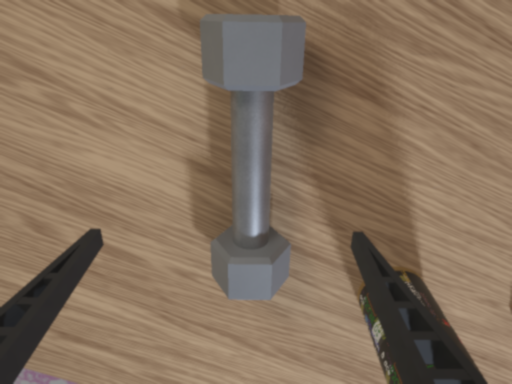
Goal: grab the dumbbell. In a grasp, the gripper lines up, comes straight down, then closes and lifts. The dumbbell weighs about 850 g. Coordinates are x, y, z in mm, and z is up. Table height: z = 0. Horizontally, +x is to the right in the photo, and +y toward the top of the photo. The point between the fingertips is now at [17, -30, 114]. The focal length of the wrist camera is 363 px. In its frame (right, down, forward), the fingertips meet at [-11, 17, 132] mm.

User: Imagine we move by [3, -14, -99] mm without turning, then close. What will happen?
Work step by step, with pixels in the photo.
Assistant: Open fingertips: [171, 169] and [316, 171]
Their height above the table: 16 mm
Way in: clear.
The fingers overlap it by 20 mm from their tips.
Width at the pads: 23 mm
Once gripped, the pads press on it head-on.
Weight: about 850 g
Center of mass: [251, 169], 4 mm horizontally from the middle of where it's gripped
The pads can hold that.
Answer: It's held firmly, and lifts cleanly.

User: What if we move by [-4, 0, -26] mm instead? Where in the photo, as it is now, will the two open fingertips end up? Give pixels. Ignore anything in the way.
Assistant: [116, 203] and [328, 206]

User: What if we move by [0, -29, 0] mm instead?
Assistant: [115, 298] and [343, 301]
